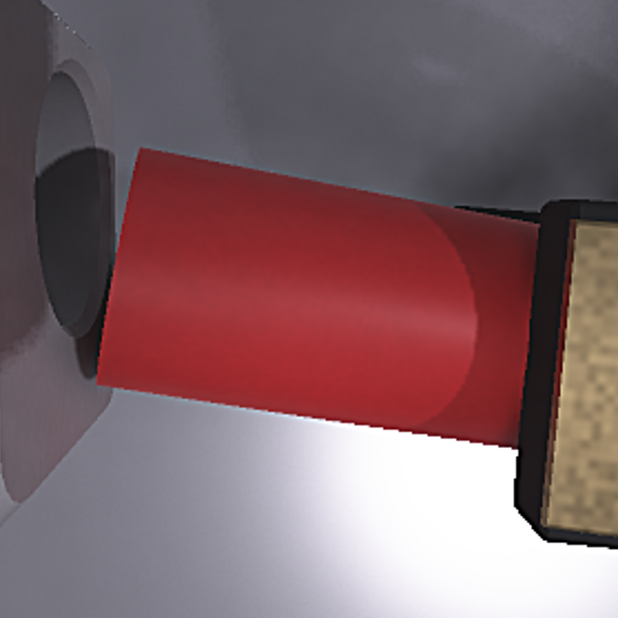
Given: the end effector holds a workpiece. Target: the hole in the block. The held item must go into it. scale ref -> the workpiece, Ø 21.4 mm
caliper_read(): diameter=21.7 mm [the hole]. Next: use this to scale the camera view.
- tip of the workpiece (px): [119, 264]
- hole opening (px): [80, 200]
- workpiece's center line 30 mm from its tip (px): [436, 319]
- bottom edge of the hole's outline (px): [82, 325]
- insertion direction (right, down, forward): [-1.00, 0.01, 0.06]
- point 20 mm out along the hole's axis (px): [313, 197]
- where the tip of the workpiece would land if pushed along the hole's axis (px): [88, 265]
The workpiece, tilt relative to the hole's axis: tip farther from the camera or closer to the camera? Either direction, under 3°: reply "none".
closer
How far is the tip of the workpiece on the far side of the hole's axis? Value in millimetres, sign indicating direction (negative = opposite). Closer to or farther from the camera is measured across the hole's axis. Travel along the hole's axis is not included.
2
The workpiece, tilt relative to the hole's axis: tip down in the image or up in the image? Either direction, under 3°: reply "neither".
up
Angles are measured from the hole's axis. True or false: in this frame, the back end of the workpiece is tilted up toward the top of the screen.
False
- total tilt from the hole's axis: 14.6°
